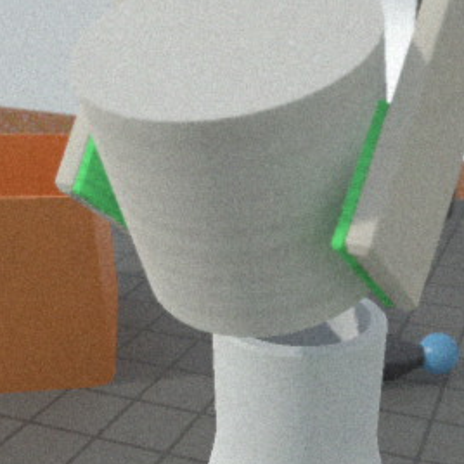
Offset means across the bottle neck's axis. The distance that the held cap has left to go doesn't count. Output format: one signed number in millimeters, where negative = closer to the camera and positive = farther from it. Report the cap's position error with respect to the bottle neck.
-10
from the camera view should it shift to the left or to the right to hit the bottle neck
to the right
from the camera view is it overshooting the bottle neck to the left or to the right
to the left
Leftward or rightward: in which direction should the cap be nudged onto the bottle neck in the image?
Rightward
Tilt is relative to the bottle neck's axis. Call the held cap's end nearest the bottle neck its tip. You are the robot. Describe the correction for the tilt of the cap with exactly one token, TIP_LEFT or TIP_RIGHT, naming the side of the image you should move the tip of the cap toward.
TIP_LEFT
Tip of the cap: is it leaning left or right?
Right.
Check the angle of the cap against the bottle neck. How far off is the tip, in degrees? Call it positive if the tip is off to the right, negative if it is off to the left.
+9.3°
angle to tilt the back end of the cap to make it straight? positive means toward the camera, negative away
-19.8°
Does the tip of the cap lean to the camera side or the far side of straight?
It leans to the far side, by 19.8°.
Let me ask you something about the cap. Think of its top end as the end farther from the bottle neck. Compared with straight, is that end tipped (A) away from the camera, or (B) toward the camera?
B
